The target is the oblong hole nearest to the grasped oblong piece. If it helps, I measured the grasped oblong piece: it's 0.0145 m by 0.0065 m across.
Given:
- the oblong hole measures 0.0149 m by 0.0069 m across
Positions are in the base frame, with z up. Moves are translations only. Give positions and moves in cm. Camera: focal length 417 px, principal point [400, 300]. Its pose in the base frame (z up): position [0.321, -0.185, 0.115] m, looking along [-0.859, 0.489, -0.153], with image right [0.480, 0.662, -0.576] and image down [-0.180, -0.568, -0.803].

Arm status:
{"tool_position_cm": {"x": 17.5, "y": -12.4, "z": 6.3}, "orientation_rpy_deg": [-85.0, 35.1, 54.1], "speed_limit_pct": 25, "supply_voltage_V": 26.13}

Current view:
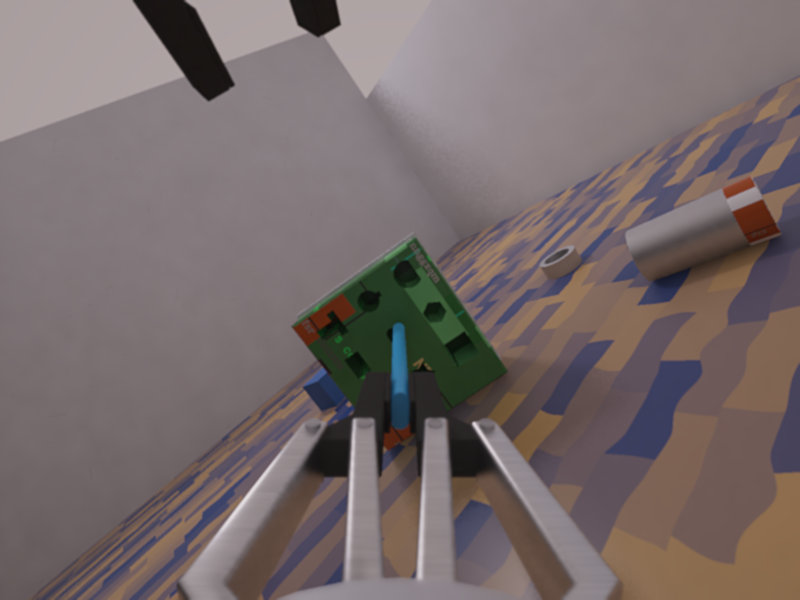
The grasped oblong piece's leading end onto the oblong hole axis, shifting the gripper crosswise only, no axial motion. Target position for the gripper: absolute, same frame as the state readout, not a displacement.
{"x": 17.3, "y": -12.7, "z": 6.0}
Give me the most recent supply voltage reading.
26.13 V
